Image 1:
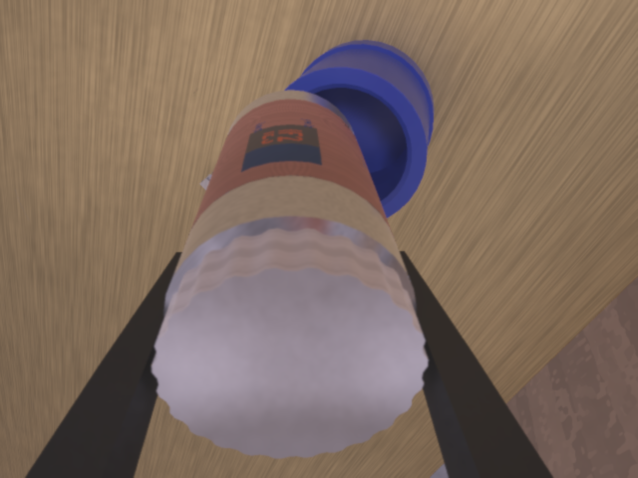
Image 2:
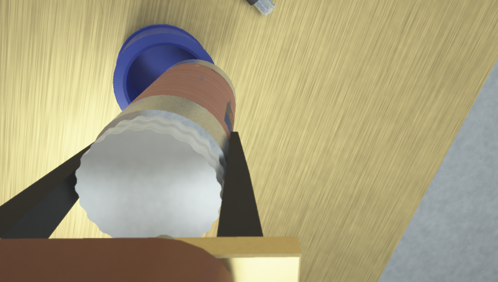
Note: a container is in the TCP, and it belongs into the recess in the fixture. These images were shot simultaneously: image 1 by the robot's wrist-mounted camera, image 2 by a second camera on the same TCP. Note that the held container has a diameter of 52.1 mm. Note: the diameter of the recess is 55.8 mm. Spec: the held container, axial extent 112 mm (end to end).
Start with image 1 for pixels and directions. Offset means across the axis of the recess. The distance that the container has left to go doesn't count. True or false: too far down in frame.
False
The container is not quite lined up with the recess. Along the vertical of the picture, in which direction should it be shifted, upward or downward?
Downward
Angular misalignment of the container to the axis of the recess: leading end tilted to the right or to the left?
left
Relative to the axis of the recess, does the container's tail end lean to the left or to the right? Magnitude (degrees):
right, 16°
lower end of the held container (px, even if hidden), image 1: [292, 156]
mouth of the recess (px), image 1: [341, 155]
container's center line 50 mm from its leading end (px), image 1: [292, 216]
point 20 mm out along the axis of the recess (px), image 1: [332, 173]
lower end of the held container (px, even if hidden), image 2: [197, 98]
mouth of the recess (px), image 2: [168, 87]
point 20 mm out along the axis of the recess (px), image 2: [170, 94]
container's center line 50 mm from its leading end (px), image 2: [183, 127]
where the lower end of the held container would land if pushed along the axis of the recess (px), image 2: [193, 91]
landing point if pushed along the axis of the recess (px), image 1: [304, 141]
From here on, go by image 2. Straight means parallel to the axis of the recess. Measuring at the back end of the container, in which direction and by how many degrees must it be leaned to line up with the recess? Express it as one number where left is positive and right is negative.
-16°
